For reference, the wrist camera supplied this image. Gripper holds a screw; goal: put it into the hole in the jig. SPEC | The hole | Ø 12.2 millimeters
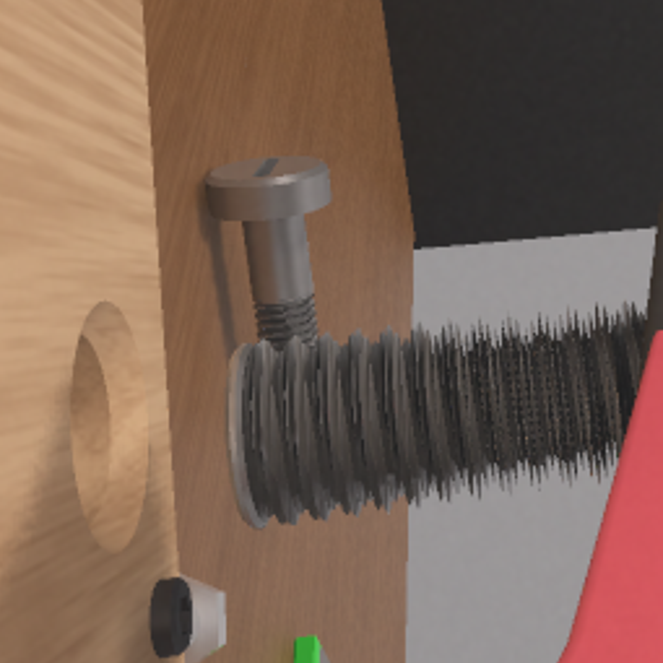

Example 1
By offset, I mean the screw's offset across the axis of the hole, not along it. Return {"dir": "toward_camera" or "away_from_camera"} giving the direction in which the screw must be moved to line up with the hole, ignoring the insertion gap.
{"dir": "away_from_camera"}

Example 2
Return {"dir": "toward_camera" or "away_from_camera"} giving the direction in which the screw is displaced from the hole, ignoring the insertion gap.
{"dir": "toward_camera"}

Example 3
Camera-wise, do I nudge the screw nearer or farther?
farther

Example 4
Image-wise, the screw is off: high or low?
Low

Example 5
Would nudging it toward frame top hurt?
No

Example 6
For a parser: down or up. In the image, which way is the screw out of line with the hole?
down
